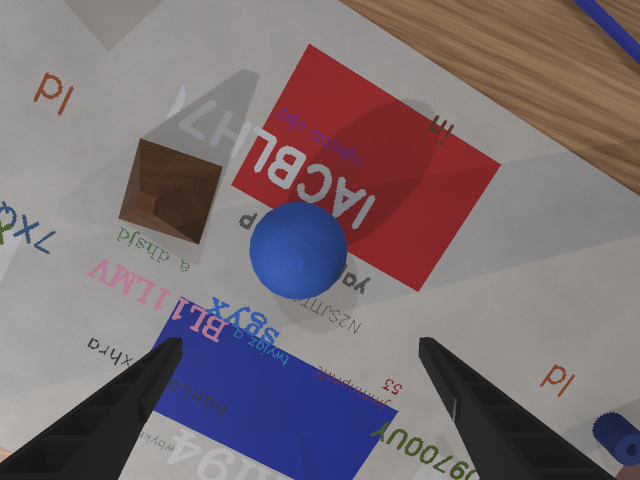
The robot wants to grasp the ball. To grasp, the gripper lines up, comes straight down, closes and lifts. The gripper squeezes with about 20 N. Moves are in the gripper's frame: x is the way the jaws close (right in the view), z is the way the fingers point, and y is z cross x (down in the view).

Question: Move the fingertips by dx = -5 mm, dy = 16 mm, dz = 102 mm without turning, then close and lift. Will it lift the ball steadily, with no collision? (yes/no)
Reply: no
